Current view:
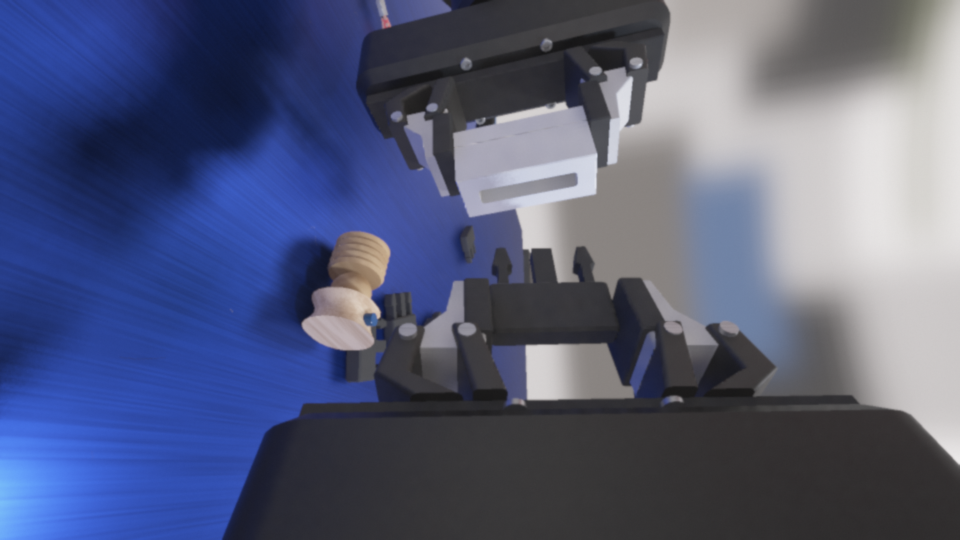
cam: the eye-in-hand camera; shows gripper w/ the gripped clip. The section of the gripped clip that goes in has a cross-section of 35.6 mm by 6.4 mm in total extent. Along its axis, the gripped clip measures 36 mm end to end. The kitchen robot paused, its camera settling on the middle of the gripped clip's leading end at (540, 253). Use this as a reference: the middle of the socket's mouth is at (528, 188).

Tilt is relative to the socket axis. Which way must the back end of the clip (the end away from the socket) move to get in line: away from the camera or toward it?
Away from the camera

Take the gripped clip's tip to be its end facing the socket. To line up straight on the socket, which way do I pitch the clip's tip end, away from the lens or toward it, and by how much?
Toward the lens, 9°

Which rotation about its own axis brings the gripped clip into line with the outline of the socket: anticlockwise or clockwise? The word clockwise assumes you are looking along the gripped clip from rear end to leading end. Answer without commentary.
anticlockwise

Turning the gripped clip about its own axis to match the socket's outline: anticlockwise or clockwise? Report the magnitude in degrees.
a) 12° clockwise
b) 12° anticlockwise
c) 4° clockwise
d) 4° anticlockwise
b

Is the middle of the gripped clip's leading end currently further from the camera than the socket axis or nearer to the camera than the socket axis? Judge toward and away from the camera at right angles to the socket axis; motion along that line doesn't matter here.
further

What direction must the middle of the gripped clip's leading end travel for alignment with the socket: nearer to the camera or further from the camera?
nearer

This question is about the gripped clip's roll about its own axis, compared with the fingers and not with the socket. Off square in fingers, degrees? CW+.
-2°
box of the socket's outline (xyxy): [477, 171, 577, 204]
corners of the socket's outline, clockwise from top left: (477, 191), (577, 171), (577, 186), (481, 204)
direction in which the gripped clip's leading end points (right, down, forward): [-0.03, -0.75, 0.66]
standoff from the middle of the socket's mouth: 23.9 mm
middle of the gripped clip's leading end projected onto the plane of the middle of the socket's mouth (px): (531, 202)
